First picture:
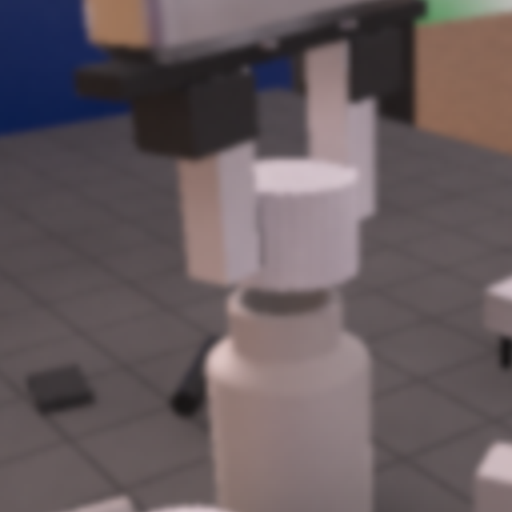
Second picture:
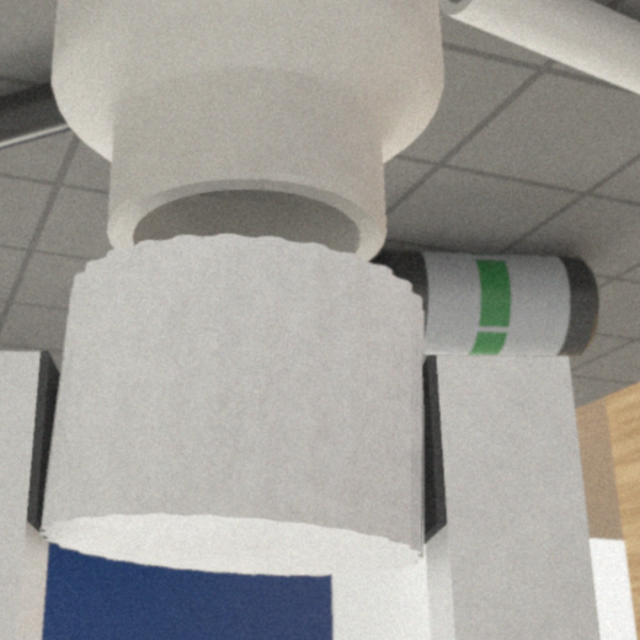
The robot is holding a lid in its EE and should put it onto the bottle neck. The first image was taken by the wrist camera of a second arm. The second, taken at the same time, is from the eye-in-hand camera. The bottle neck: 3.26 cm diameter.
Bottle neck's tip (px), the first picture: (284, 297)
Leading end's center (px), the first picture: (288, 268)
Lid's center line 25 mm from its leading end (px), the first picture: (286, 181)
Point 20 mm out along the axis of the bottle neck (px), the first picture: (280, 230)
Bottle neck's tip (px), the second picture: (246, 243)
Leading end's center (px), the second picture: (247, 308)
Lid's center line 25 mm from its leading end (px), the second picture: (232, 533)
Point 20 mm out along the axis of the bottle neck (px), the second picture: (245, 407)
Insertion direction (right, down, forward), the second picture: [0.01, -0.93, 0.37]
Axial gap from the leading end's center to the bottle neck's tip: 9 mm
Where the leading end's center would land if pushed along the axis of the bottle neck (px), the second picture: (247, 235)
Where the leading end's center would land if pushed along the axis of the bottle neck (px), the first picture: (290, 298)

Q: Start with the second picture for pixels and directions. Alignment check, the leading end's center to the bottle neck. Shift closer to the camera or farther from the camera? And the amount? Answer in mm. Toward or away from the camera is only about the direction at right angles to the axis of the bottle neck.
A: Farther, 2 mm

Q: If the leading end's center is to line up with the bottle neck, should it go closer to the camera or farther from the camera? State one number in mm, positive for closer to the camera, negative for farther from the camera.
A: -2

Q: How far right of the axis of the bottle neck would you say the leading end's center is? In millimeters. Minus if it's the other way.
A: 0

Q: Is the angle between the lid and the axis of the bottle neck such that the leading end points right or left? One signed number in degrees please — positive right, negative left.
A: 3

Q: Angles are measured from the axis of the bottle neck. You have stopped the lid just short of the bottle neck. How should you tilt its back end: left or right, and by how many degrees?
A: Right, 3°

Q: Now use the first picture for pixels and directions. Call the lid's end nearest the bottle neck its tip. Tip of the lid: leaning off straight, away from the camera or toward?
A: Toward

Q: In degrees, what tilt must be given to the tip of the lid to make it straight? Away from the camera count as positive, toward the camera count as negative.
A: +3°

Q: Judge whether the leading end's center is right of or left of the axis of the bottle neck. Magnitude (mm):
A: Right, 2 mm

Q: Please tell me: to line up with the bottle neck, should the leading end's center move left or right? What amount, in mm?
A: Left, 2 mm

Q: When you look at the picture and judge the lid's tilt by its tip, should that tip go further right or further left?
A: The tip should go further right.

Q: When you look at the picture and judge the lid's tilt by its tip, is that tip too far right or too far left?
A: The tip is too far left.
